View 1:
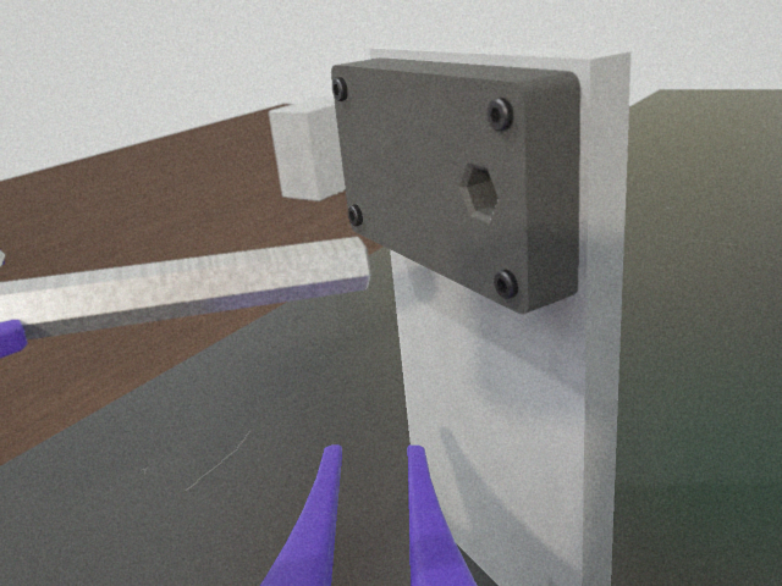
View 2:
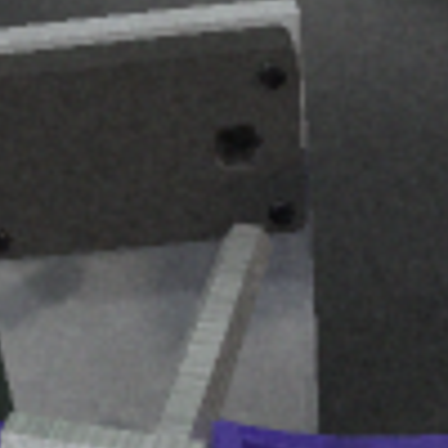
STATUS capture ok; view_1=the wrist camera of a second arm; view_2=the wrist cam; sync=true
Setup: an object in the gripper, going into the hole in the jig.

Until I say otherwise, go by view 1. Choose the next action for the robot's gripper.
Tilt the object's tail end 8 deg down in the image and 12 deg towards the camera, pivoting on its leading end. Roll it 6 deg counterclockwise, as seen from its tail end. Move the object 6.6 mm up in the image and 2.9 mm towards the camera. Then slide it straight in.
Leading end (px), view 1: [364, 262]
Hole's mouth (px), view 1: [478, 192]
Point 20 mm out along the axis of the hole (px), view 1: [388, 217]
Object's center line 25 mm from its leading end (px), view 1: [223, 282]
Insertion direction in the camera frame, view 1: [0.86, -0.28, 0.43]
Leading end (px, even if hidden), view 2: [248, 242]
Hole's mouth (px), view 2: [236, 147]
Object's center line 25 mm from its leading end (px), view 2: [223, 312]
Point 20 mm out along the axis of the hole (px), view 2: [244, 194]
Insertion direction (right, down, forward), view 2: [0.00, -0.47, 0.88]
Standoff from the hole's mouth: 25.7 mm
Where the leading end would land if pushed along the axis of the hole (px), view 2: [238, 178]
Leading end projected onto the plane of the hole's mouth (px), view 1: [479, 228]
